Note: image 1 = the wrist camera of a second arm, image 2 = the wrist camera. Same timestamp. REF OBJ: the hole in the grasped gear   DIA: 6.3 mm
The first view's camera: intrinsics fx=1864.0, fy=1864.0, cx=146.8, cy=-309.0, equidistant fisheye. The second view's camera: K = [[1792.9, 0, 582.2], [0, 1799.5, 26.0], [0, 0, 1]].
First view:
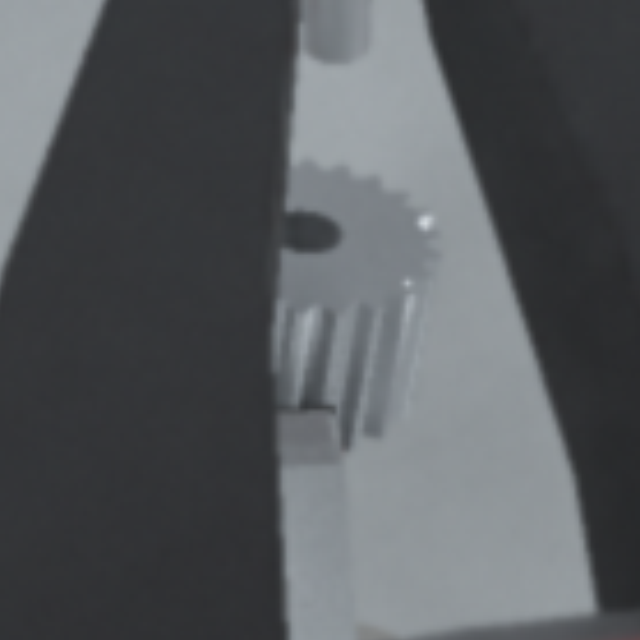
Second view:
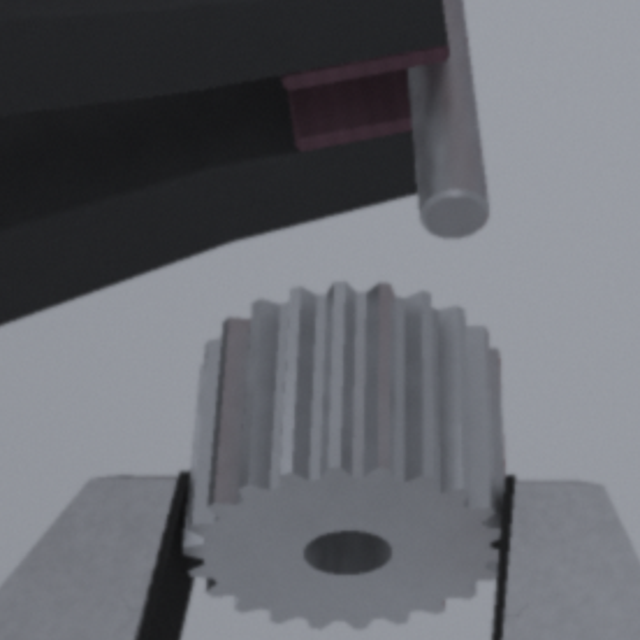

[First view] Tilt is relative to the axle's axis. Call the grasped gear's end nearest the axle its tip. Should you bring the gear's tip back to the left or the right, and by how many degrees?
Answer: The left, 5°
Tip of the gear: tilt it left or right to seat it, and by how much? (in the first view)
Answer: Left by 5°
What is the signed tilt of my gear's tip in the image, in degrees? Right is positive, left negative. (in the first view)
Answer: 5°
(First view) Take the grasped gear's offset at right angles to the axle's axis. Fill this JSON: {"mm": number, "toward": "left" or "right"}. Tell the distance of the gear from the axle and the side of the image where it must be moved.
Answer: {"mm": 1.9, "toward": "right"}
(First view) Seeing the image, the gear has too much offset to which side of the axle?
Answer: The left
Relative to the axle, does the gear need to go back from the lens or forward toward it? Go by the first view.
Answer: Back from the lens, 9.4 mm.
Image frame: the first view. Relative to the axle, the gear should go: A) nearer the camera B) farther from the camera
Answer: B
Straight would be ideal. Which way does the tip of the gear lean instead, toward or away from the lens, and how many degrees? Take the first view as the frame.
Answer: Away from the lens, 4°
